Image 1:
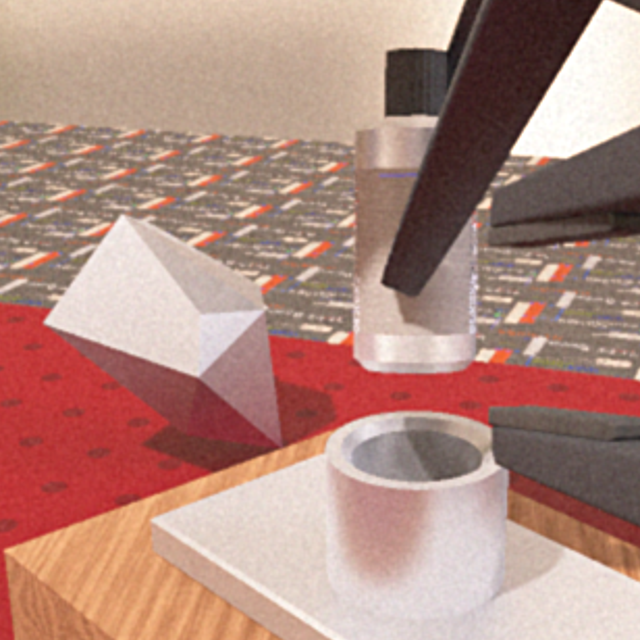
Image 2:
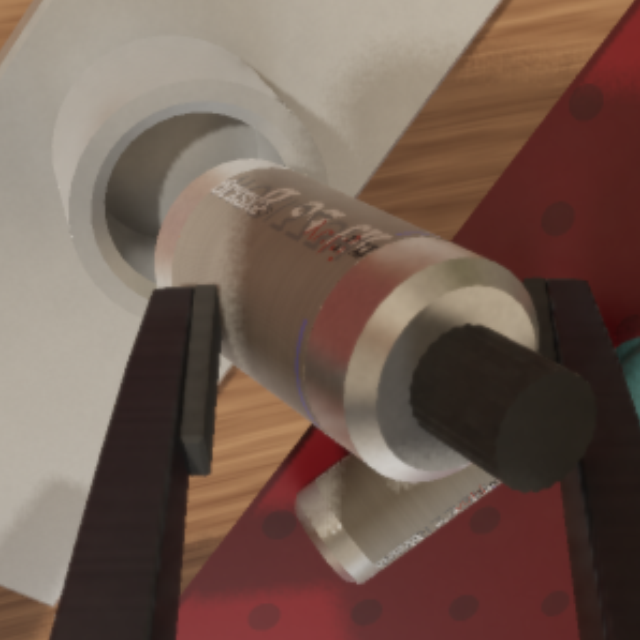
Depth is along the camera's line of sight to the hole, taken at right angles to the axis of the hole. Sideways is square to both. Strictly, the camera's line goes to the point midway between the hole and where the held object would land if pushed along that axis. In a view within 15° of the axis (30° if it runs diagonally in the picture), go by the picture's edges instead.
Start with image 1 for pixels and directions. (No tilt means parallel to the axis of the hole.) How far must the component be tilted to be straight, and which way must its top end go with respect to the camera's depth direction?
16 degrees, top end toward the camera

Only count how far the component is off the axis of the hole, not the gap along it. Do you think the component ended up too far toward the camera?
No

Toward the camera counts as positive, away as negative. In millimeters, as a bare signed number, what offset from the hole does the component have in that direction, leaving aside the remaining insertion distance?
-1

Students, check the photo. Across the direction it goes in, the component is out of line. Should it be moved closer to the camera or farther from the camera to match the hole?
Closer
